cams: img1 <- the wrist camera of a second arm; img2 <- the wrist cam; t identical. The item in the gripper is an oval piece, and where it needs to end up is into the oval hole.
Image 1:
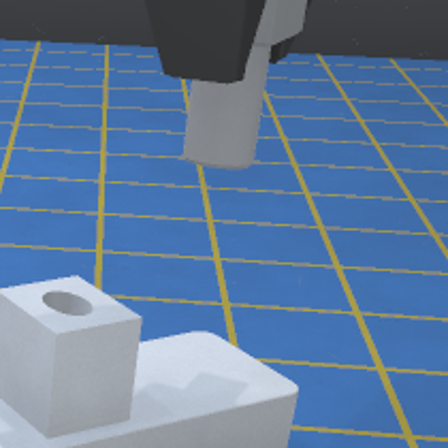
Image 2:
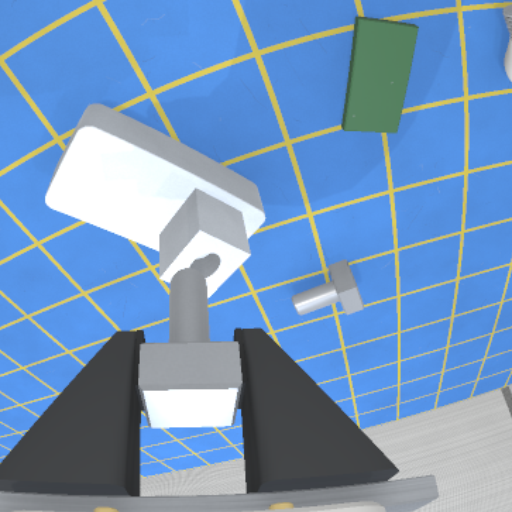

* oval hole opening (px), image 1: [67, 303]
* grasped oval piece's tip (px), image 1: [217, 163]
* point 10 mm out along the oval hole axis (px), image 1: [70, 265]
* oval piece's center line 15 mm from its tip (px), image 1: [226, 96]
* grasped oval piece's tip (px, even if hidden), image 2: [188, 284]
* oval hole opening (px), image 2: [204, 266]
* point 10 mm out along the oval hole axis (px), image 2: [206, 284]
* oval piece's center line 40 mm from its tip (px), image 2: [190, 408]
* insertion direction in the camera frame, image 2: [-0.07, -0.82, 0.56]
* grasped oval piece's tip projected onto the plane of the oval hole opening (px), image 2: [183, 206]
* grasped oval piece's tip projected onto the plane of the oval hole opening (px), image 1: [193, 319]
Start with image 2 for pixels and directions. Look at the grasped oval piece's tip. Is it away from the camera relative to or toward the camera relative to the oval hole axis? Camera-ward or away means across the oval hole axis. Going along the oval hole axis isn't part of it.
toward
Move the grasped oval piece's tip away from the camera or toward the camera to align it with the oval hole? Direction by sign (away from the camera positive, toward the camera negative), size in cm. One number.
3.13
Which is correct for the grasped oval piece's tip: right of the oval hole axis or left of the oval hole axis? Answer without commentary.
left
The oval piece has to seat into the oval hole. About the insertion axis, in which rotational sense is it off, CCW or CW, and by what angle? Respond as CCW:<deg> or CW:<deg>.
CCW:33
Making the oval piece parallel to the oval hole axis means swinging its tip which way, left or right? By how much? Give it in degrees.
left, 2 deg
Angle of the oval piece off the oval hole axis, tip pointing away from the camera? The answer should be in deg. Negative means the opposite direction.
-1
